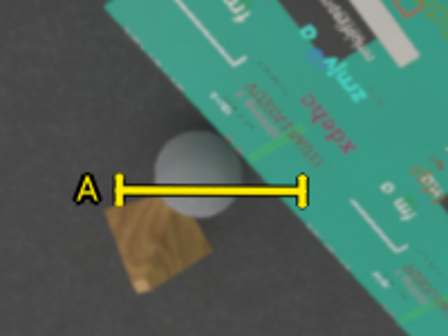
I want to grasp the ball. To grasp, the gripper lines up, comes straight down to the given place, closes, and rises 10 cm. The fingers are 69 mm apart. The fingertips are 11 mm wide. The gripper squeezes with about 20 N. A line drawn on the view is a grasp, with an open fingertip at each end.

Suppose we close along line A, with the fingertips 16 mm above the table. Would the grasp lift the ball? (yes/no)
yes
